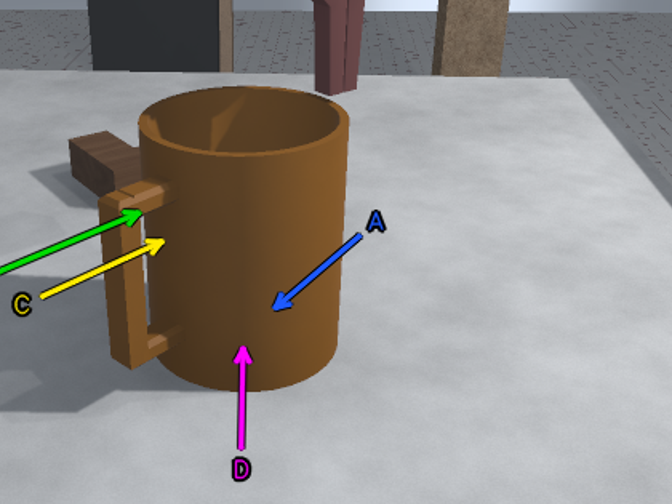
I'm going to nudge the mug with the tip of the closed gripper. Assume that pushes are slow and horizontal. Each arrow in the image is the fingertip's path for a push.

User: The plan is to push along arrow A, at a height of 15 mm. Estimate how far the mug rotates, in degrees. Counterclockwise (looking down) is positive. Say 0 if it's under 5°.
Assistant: -20
